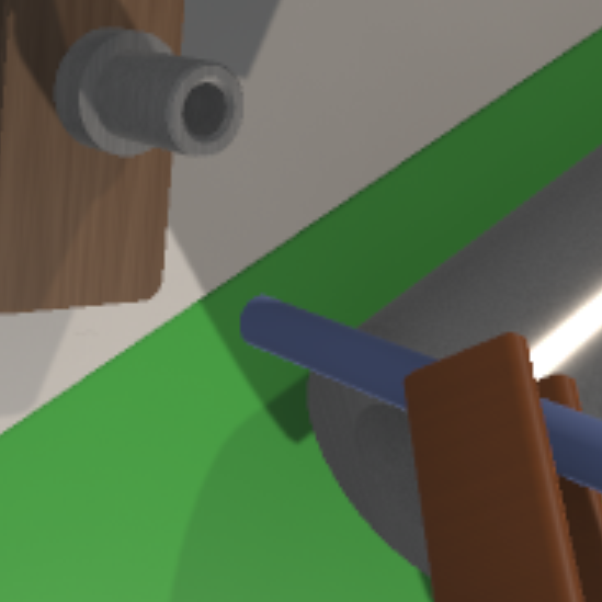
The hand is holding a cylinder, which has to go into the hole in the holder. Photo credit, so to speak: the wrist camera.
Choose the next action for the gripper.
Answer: Shift the cylinder 20 mm toward the top of the picture and 14 mm nearer to the camera. Then push it straight in.
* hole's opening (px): (208, 110)
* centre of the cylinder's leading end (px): (259, 320)
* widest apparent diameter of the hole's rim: 55 px
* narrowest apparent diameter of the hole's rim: 43 px
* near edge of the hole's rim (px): (188, 102)
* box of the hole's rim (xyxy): [186, 83, 229, 137]
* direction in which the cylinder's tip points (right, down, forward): [-0.57, -0.10, 0.82]
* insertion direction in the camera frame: [-0.57, -0.10, 0.82]
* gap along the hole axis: 2 mm
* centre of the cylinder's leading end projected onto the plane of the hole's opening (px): (246, 315)
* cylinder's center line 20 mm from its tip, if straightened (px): (390, 372)
